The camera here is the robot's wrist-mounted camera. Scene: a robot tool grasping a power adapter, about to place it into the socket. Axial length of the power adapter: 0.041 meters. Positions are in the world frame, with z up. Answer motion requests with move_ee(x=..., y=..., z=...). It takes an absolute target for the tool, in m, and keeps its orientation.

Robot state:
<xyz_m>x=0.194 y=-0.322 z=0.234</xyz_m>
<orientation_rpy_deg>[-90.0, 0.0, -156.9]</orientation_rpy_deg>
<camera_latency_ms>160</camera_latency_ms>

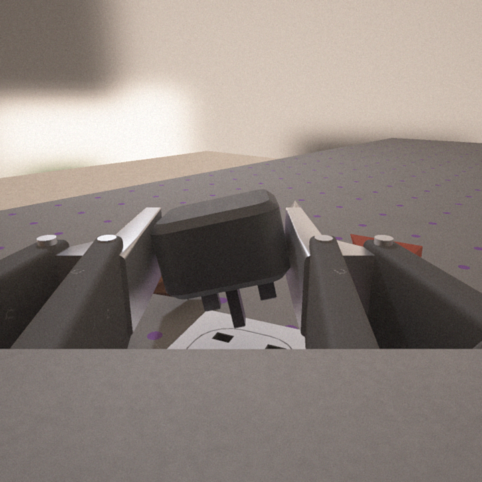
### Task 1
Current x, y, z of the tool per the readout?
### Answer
x=0.194 y=-0.322 z=0.234

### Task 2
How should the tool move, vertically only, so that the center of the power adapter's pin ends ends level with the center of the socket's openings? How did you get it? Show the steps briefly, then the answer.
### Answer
Now at x=0.194 y=-0.322 z=0.234
Move by x=0.000 y=0.000 z=-0.016
x: 0.194 + 0.000 = 0.194
y: -0.322 + 0.000 = -0.322
z: 0.234 - 0.016 = 0.218
Final answer: move_ee(x=0.194, y=-0.322, z=0.218)
